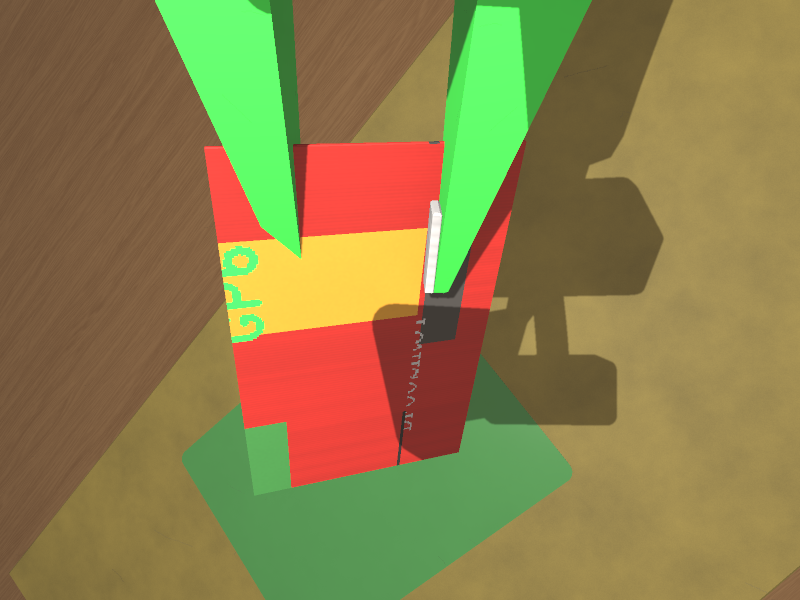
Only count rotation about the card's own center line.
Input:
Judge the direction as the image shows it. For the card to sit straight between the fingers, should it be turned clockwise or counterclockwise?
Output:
Clockwise
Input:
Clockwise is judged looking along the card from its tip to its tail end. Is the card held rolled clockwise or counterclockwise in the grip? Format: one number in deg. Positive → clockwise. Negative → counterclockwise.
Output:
15
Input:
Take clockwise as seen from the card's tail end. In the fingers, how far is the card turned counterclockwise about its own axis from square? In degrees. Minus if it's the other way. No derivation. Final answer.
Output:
15
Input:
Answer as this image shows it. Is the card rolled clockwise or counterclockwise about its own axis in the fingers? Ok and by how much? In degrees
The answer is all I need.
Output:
15° counterclockwise
